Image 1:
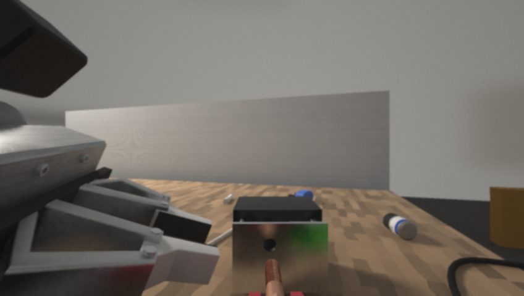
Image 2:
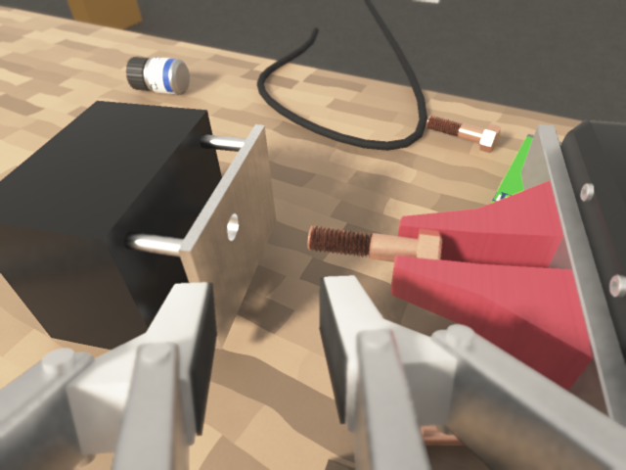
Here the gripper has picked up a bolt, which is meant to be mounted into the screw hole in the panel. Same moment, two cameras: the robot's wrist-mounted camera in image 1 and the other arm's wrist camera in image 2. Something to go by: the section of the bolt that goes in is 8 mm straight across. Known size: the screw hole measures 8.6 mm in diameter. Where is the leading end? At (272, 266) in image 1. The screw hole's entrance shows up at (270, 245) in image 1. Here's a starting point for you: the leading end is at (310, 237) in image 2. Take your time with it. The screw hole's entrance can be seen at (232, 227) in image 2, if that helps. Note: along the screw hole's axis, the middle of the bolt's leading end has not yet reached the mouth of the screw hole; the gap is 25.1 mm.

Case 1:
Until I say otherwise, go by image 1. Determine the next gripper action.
It's lined up and straight, so slide it straight in.
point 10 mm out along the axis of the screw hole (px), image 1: (270, 252)
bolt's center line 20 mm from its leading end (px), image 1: (274, 290)
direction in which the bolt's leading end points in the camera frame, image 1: [-0.01, 0.00, 1.00]
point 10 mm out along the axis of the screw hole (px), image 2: (263, 231)
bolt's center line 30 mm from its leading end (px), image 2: (410, 251)
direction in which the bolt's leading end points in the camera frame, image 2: [-0.97, -0.13, 0.19]
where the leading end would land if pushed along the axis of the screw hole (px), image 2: (232, 227)
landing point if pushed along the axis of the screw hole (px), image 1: (270, 245)
